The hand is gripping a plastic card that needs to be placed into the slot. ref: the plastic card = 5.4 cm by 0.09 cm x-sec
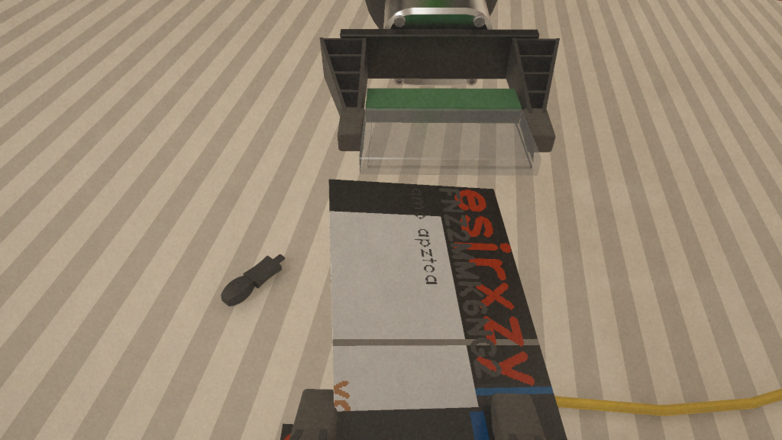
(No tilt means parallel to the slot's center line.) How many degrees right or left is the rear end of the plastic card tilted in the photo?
5° right.
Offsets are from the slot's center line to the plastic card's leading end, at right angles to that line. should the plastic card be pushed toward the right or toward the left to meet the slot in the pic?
toward the right
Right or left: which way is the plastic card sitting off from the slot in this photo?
left
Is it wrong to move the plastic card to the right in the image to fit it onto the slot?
No
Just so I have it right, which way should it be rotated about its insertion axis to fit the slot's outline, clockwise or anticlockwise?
Anticlockwise
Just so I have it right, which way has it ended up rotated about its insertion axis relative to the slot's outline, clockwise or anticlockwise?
Clockwise
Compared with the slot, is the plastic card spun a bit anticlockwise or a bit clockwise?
clockwise
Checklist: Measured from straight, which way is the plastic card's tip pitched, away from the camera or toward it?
The tip is pitched 13° toward the camera.
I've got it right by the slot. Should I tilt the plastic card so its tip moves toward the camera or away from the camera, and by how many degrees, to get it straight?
Tip away from the camera, 13°
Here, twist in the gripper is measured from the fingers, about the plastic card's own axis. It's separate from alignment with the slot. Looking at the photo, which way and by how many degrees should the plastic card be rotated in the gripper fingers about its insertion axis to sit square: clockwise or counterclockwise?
counterclockwise, 11°
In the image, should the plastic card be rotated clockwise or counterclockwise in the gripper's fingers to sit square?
counterclockwise
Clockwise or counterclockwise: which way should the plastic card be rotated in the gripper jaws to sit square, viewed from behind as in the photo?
Counterclockwise
